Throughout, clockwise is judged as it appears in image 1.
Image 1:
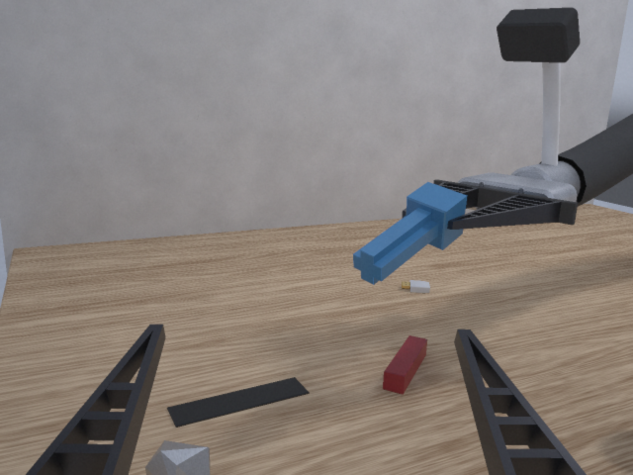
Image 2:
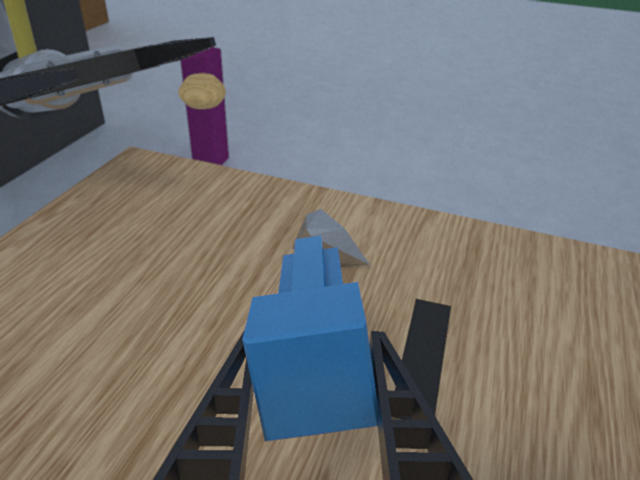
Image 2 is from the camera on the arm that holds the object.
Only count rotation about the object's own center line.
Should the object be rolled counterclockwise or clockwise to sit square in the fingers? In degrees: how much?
counterclockwise, 10°

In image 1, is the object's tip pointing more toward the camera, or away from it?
toward

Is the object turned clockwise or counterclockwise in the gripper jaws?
clockwise
